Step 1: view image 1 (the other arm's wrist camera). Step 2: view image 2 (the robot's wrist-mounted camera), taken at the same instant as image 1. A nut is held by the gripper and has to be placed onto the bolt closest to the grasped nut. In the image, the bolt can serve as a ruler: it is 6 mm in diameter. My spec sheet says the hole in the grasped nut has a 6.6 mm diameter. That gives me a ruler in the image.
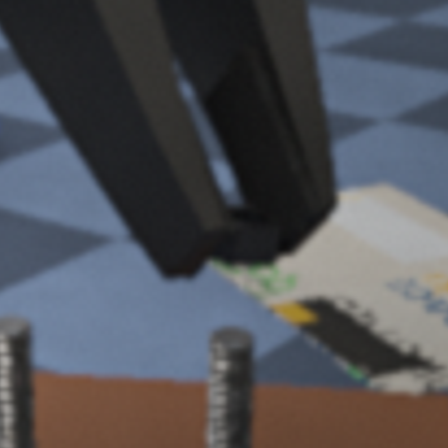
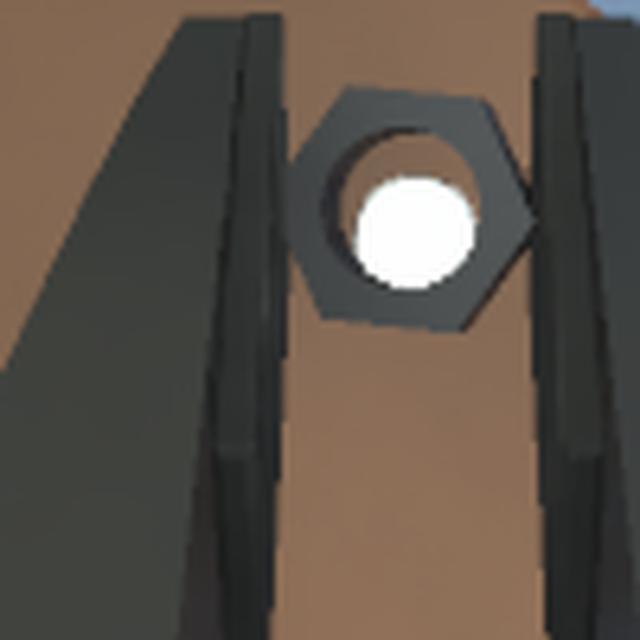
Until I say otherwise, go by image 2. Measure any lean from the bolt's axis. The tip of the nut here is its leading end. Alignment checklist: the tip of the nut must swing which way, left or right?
left
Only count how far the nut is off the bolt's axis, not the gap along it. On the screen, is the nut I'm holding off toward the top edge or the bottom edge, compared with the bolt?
top
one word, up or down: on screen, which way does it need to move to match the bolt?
down
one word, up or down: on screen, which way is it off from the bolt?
up
